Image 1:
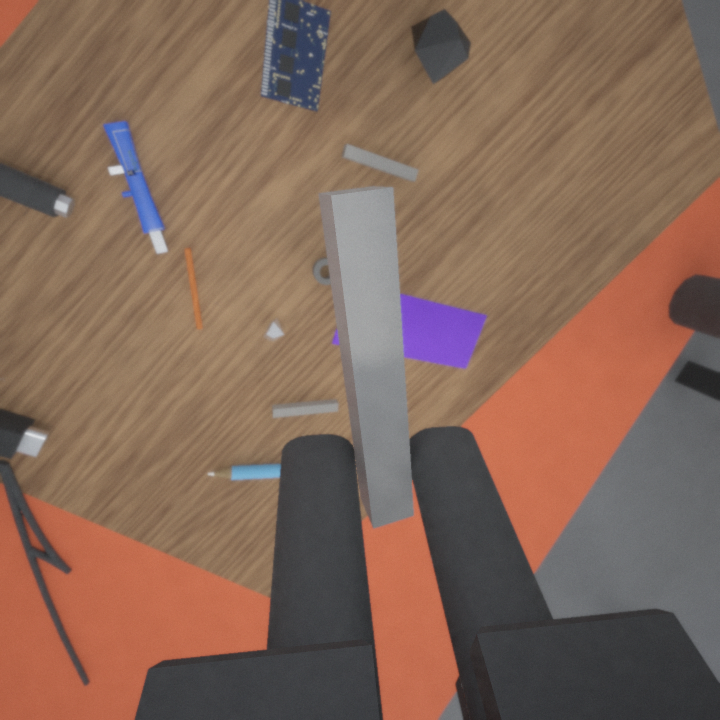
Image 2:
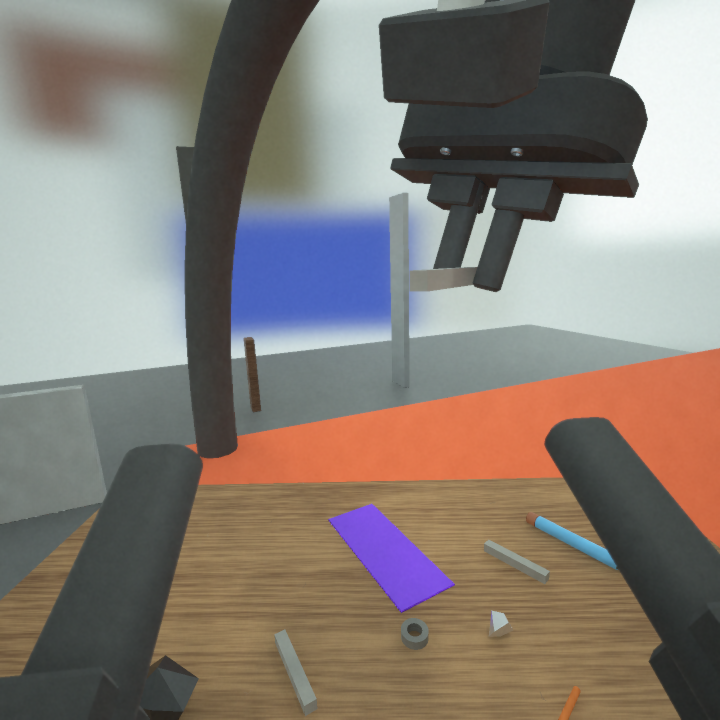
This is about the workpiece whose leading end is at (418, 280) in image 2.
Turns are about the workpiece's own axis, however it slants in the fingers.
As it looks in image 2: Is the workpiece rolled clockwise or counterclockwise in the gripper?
counterclockwise

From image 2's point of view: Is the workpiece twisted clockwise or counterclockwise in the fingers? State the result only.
counterclockwise

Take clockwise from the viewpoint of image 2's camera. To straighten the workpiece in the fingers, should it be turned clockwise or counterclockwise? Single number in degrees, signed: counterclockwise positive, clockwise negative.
-11

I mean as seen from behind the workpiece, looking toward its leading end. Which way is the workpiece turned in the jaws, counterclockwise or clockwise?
clockwise
